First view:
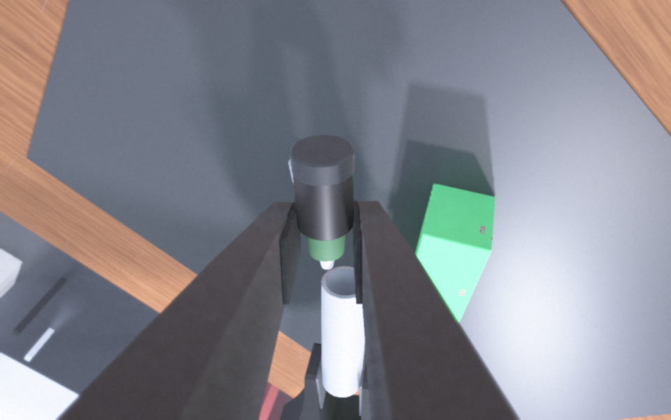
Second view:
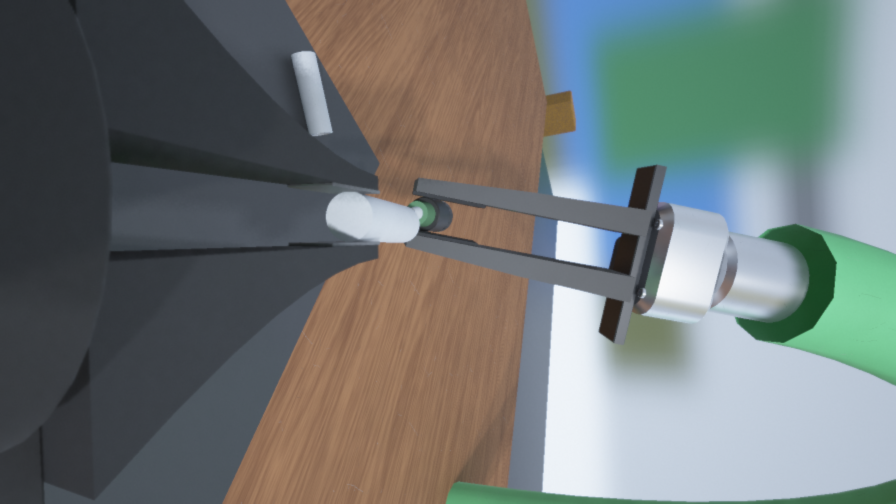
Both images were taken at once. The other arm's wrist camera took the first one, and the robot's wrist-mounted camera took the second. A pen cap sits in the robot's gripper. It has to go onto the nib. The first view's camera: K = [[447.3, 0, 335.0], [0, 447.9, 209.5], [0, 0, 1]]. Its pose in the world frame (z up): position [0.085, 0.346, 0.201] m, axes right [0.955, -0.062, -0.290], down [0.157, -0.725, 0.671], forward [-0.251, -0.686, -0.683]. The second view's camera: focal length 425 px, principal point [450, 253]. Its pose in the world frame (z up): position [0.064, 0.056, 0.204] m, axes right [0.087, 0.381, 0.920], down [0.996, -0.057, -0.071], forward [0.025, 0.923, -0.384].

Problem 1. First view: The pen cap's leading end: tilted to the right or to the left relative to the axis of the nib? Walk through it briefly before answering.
Leading end at [345, 281]
50 mm back along its center line: [342, 373]
If it were straight, that would be at [346, 369]
The difference has a component of 4.4 px to the left
At about 2.47 px/mm, that's 4.4 / 2.47 = 1.8 mm
Its tail end leans asin(1.8 / 50) = 2° that way, so its leading end points to the right
Answer: right
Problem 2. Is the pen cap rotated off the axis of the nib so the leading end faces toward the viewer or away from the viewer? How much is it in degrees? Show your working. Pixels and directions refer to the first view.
Leading end at [345, 281]
50 mm back along its center line: [342, 373]
If it were straight, that would be at [346, 369]
The difference has a component of 4.3 px toward the viewer
At about 2.18 px/mm, that's 4.3 / 2.18 = 2.0 mm
Its tail end leans asin(2.0 / 50) = 2° that way, so its leading end points away from the viewer
Answer: away, 2 deg
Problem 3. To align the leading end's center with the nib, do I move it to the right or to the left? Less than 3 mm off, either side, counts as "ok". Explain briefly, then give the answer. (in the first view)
Leading end at [345, 281], nib at [327, 265]
Gap along the axis ≈ 7.9 mm
Pushed straight on, it lands at [344, 264]
Its miss has a component of 17.6 px to the right
Scale that way ≈ 3.03 px/mm
Offset = 17.6 / 3.03 = 5.8 mm
Answer: left
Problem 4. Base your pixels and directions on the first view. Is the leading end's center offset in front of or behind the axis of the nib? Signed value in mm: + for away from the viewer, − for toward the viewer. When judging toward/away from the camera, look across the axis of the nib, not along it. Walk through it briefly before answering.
The first view: leading end at [345, 281], nib at [327, 265]
The second view: leading end at [402, 224], nib at [411, 212]
Let g be the gap along the axis, d the offset away from the first view's camera, and s the offset to the right in the first view
s ≈ 5.8 mm
In the first view it looks 5.7 mm out along the axis: 0.73 g - 0.68 d + 0.02 s = 5.7
In the second view it looks 3.4 mm out along the axis: 0.34 g + 0.94 d + 0.08 s = 3.4
Solving: g = 7.9 mm, d = 0.3 mm
Answer: 0.3
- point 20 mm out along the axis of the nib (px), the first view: [329, 306]
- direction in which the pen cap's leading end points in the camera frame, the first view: [0.01, -0.83, -0.56]
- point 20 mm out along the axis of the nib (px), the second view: [394, 210]
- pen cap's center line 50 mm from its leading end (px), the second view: [353, 217]
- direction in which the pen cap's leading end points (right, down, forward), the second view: [0.21, -0.02, 0.98]
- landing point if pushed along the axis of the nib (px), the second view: [408, 224]
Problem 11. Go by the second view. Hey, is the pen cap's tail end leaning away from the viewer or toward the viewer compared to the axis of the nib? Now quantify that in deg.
toward, 3 deg
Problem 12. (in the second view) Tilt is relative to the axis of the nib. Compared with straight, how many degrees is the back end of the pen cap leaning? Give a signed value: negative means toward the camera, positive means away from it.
-3°
